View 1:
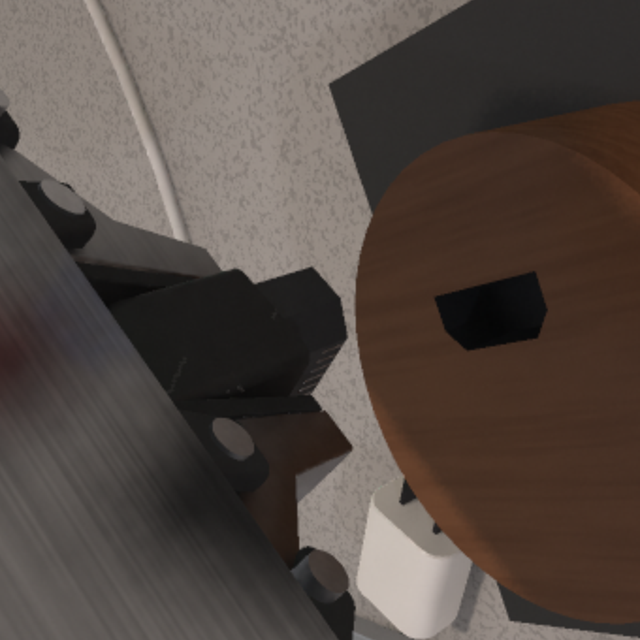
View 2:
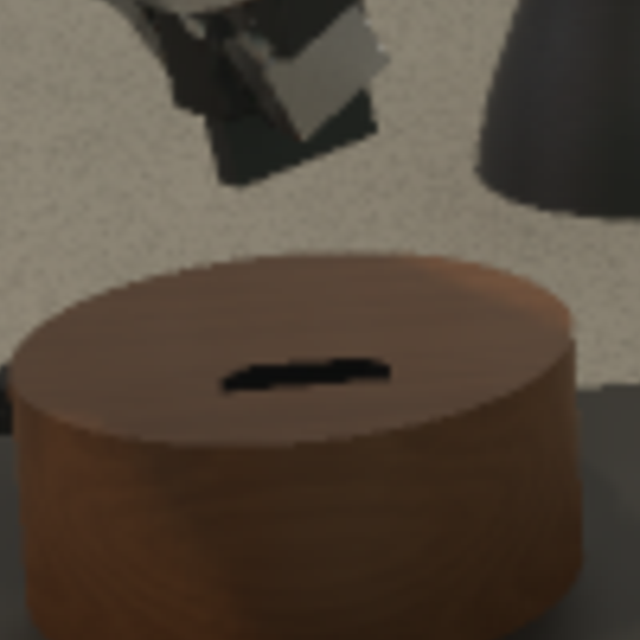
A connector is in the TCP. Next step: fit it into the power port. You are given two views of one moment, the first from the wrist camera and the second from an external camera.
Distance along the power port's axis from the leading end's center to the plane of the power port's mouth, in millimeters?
34.0 mm
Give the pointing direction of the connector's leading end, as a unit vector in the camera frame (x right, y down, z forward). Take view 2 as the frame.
[0.16, 0.95, 0.27]
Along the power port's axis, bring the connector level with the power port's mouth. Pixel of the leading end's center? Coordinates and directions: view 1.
(481, 282)
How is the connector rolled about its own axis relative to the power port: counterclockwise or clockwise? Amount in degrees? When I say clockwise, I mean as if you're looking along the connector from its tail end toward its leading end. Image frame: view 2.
Counterclockwise, 30.9 deg
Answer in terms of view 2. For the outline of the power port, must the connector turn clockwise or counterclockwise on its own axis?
Clockwise
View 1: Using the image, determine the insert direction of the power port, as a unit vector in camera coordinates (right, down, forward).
[0.65, -0.33, 0.69]
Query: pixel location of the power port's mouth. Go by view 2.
(305, 373)
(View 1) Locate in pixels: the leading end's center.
(301, 350)
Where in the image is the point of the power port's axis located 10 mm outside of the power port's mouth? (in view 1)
(445, 333)
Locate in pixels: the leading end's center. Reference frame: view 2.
(292, 157)
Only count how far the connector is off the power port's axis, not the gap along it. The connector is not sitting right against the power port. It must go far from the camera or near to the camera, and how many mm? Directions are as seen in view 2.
Far from the camera, by 5.2 mm.
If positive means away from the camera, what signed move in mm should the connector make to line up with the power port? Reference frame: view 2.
+5.2 mm
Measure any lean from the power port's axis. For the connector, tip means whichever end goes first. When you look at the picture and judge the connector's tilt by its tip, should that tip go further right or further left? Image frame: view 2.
The tip should go further left.
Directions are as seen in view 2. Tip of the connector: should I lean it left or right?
Left.
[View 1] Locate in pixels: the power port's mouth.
(491, 314)
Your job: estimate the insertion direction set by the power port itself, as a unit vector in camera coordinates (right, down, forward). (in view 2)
[0.01, 0.97, 0.24]
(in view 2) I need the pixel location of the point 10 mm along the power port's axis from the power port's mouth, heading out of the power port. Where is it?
(301, 307)
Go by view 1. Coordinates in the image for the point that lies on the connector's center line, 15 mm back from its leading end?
(208, 387)
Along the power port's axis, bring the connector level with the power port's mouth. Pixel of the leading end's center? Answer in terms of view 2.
(306, 386)
